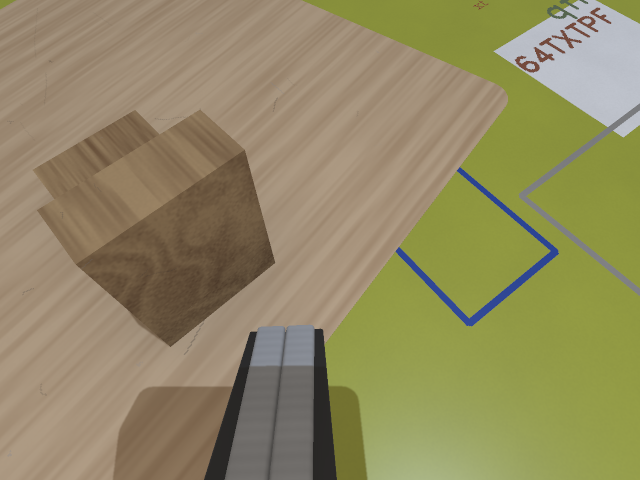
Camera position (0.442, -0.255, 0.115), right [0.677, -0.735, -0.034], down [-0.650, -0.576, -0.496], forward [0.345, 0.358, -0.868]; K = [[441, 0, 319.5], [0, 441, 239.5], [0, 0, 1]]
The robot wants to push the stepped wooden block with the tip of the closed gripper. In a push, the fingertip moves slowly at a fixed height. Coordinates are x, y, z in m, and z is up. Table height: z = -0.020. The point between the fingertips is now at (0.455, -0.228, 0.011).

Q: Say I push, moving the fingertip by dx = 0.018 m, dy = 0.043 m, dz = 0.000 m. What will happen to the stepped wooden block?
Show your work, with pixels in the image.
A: The push goes from (288, 358) to (225, 211).
In the image, it goes mostly up.
The center of mass is at (160, 220). Projected to the push's height, it's at (145, 198).
The push's line passes right of the center of mass.
Pushing up, right of the center of mass, turns it counterclockwise.
Answer: It slides, and turns counterclockwise by about 10° (seen from above).
